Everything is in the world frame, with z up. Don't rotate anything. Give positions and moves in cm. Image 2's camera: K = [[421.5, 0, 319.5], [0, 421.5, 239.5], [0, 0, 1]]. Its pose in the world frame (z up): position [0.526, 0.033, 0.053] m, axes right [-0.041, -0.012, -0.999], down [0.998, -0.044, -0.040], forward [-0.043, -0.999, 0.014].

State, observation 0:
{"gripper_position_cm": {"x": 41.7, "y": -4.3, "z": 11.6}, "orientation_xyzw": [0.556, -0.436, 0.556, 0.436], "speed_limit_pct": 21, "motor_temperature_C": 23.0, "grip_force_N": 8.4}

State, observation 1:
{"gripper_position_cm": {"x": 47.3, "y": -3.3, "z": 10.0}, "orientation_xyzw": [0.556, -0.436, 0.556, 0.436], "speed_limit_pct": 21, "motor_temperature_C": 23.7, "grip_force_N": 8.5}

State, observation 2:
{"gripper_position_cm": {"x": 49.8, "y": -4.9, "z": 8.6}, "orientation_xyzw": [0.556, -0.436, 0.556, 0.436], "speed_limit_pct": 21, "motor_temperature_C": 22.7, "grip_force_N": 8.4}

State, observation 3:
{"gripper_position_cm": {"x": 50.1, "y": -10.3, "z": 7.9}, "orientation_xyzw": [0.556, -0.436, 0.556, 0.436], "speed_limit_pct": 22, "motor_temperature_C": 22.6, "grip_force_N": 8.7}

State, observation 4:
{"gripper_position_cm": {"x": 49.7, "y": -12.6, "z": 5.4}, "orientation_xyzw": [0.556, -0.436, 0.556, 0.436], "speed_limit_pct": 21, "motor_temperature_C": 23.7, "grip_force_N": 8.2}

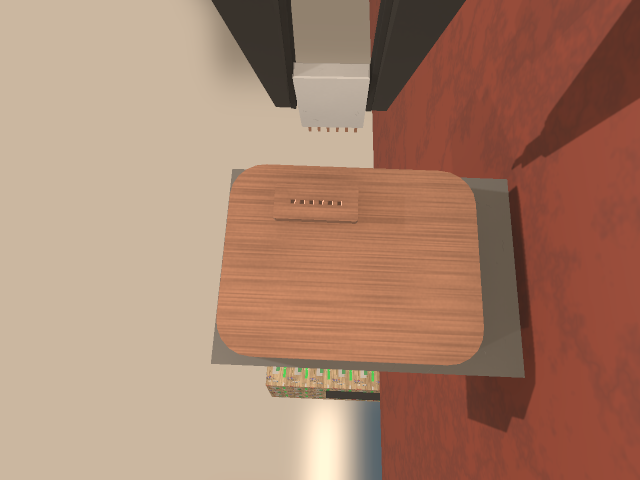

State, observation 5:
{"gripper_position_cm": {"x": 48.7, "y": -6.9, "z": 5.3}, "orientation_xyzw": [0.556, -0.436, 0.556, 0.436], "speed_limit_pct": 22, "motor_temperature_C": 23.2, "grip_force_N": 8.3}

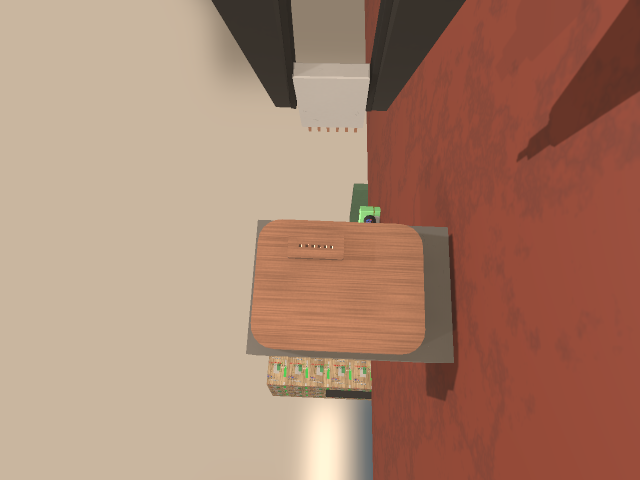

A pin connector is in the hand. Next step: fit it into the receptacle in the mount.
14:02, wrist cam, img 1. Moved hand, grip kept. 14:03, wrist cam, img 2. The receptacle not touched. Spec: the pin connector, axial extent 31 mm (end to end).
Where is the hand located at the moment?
{"x": 48.7, "y": -6.9, "z": 5.3}

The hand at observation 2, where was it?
{"x": 49.8, "y": -4.9, "z": 8.6}

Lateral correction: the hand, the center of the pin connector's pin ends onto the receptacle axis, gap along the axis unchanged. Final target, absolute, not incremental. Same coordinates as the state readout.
{"x": 50.4, "y": -6.5, "z": 5.8}
